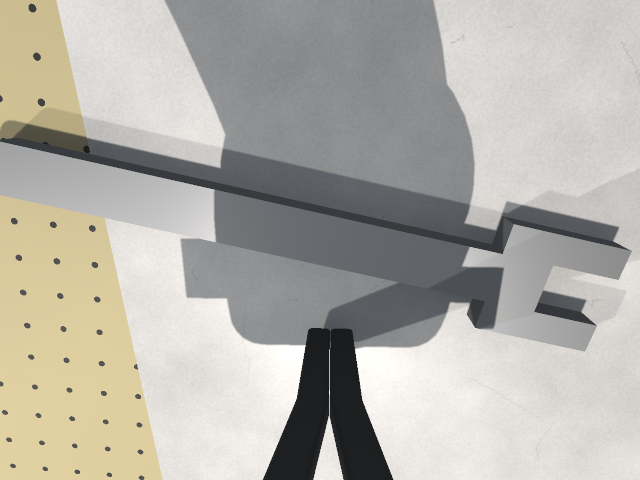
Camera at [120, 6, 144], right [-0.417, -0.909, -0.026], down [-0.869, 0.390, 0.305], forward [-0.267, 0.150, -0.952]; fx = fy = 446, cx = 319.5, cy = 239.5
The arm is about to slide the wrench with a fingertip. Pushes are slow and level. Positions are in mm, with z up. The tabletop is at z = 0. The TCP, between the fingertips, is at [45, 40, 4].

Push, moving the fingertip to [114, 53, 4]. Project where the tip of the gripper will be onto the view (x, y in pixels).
[203, 179]

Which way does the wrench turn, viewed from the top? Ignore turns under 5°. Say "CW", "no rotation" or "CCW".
CW
